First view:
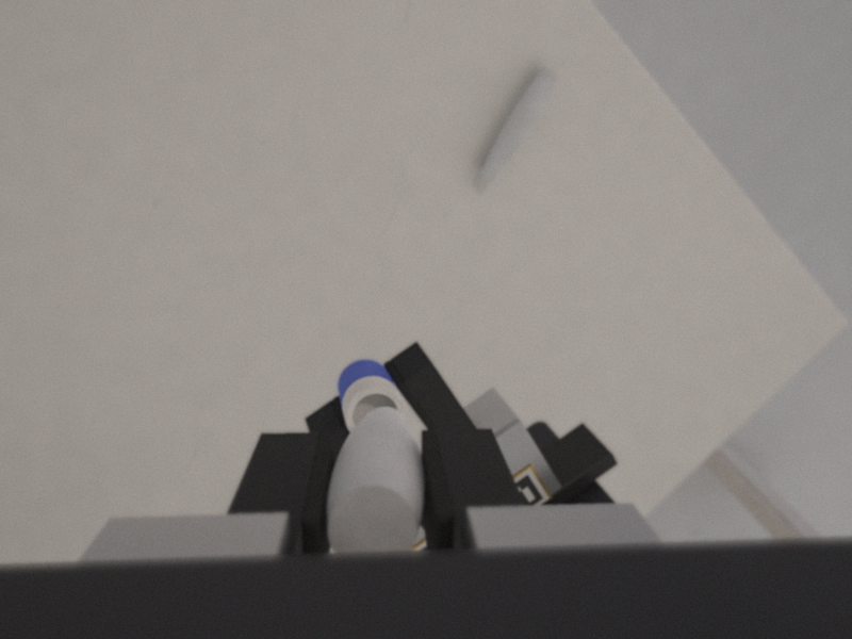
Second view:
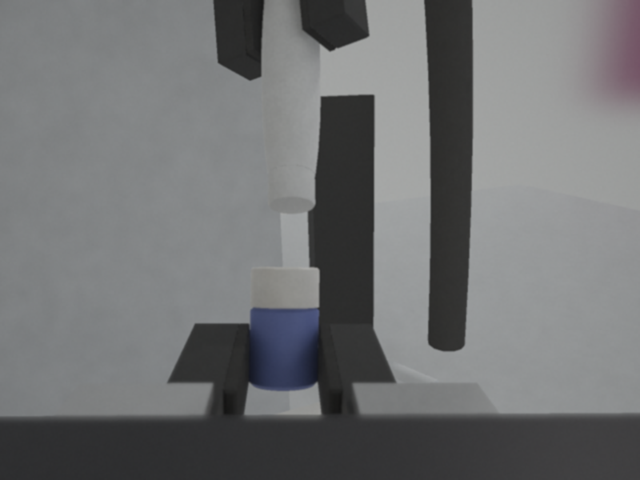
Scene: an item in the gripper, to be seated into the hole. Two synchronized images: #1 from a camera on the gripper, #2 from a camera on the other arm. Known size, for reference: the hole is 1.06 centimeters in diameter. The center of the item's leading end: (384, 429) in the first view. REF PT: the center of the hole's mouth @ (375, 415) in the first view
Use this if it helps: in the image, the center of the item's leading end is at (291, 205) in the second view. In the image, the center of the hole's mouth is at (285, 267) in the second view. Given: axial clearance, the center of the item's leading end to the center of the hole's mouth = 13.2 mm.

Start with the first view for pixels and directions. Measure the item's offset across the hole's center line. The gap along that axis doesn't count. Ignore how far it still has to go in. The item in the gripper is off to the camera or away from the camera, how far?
To the camera, 1 mm.
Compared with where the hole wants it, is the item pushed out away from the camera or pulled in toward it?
Pulled in
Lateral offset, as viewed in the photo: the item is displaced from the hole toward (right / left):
Right
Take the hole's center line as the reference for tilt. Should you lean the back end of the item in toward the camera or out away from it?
away
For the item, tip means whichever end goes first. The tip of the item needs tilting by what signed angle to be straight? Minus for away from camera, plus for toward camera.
+14°
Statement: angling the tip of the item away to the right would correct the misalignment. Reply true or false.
false
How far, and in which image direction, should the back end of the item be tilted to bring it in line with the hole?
5° to the right
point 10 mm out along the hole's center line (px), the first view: (381, 431)
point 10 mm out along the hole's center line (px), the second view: (286, 220)
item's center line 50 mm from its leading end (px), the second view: (290, 16)
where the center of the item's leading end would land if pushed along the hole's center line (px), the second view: (290, 267)
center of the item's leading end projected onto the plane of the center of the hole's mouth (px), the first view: (376, 408)
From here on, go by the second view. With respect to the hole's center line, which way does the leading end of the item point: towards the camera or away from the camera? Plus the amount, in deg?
towards, 15°
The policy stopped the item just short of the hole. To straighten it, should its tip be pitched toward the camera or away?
Its tip should be pitched away from the camera.
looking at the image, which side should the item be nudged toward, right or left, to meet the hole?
left
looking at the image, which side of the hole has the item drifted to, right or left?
right
